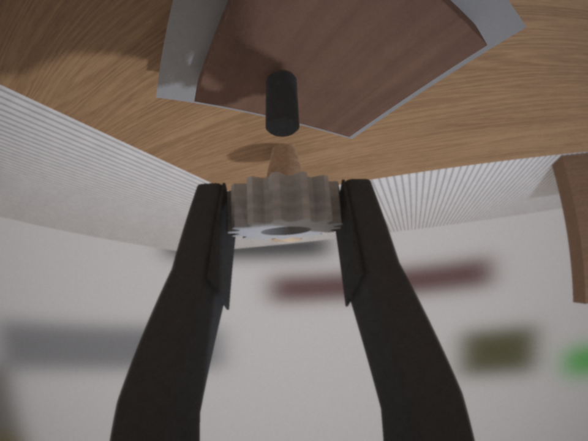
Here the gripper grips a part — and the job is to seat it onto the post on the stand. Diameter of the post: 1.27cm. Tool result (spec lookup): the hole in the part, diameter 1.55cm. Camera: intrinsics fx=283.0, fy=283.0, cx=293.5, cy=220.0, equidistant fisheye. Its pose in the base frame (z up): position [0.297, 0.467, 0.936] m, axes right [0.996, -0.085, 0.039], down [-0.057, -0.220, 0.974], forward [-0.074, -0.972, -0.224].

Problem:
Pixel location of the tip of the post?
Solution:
[282, 130]

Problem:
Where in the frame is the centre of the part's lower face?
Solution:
[283, 191]

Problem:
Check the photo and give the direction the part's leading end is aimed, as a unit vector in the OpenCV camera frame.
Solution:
[-0.06, -0.98, 0.20]

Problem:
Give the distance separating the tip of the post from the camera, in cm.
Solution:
10.7 cm

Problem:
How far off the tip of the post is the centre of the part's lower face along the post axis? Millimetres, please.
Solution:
27 mm

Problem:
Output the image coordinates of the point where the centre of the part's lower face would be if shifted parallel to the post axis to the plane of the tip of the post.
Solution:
[281, 120]

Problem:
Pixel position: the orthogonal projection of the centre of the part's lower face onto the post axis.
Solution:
[284, 198]

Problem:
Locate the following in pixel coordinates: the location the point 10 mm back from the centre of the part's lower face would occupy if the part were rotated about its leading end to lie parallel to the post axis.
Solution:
[284, 222]

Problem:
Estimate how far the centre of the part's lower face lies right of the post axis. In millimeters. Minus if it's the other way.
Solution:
0

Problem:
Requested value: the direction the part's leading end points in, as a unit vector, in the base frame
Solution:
[-0.02, 0.03, -1.00]

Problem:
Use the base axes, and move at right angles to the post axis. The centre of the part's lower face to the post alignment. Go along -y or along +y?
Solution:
-y

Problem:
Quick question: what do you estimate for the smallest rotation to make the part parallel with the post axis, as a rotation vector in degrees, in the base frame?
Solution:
[-2, -1, 0]

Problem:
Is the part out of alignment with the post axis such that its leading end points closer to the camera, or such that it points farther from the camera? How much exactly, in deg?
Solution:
1° closer

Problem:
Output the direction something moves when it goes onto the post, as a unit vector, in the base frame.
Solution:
[0.00, 0.00, -1.00]

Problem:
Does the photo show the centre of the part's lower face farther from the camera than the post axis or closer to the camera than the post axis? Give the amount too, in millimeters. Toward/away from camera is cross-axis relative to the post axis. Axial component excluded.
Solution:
6 mm closer

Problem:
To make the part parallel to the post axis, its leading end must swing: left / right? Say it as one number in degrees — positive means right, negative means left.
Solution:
1

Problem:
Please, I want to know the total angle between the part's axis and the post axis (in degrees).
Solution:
2
